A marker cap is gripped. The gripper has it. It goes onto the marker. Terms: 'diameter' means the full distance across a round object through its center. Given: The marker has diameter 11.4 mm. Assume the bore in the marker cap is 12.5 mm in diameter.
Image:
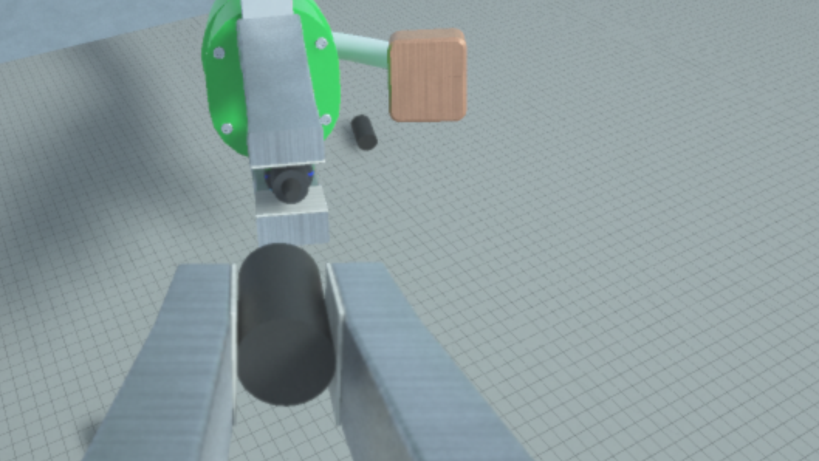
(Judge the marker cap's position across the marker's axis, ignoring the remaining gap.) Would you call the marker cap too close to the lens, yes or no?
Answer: Yes
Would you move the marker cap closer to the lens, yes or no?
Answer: No
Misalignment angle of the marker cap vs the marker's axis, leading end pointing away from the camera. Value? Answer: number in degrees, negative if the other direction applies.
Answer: -1
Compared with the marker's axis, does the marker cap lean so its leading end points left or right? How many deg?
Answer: 1° right
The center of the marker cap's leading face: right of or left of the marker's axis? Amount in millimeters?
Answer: 5.8 mm left
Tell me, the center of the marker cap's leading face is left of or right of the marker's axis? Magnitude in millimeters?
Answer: 5.8 mm left
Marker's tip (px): x=292, y=196
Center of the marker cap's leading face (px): x=279, y=279
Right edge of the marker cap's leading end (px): x=319, y=274
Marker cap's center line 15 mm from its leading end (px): x=282, y=319
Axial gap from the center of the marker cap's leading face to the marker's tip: 56.4 mm
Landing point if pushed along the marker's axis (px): x=269, y=183
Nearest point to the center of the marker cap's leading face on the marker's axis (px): x=310, y=296
